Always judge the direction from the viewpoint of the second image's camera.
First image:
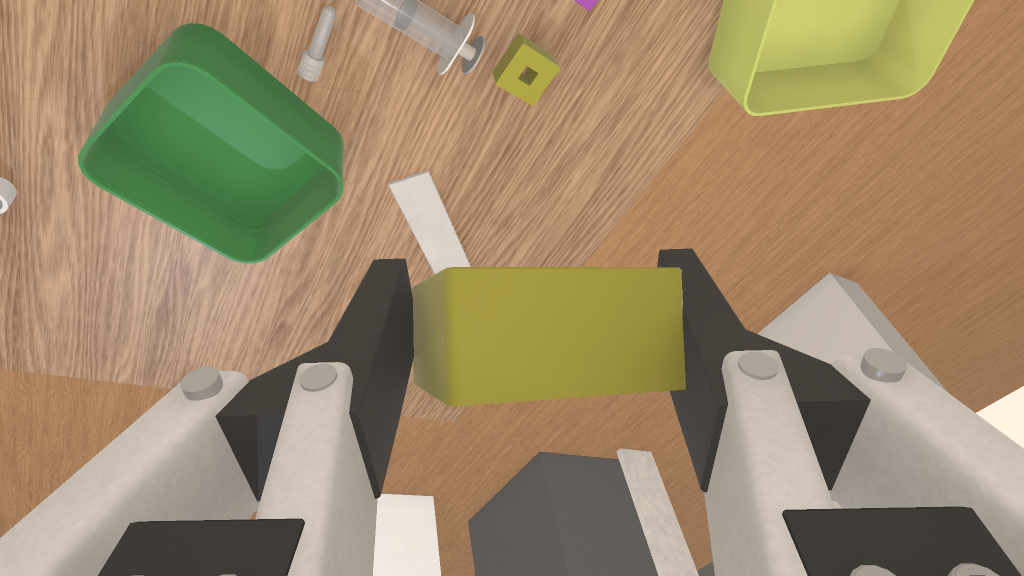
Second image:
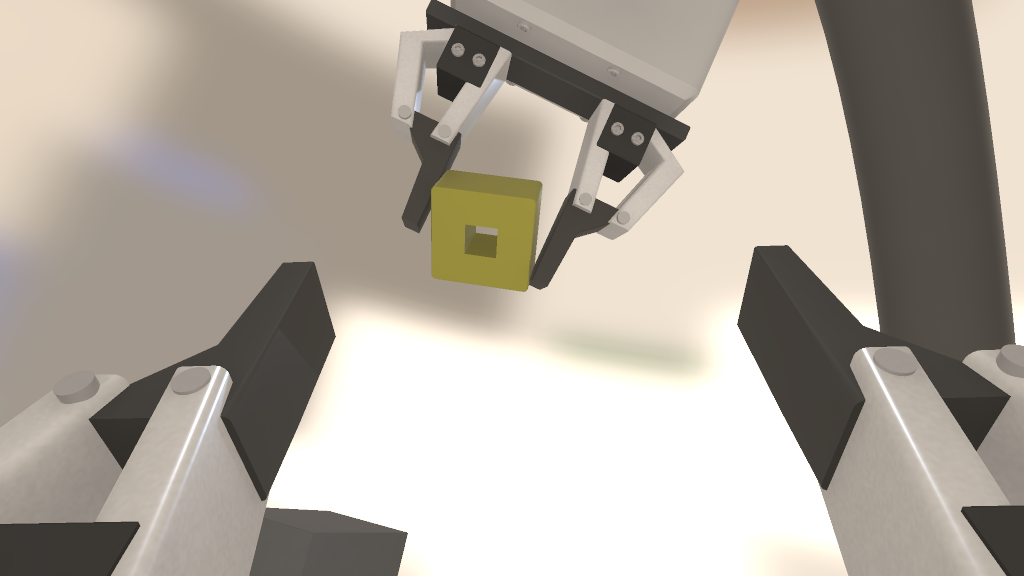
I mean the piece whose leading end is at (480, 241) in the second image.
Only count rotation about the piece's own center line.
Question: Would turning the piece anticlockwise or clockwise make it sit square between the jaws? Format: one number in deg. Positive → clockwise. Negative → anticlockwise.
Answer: +19.5
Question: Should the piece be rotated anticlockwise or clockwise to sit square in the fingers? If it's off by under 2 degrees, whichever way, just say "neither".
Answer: Clockwise
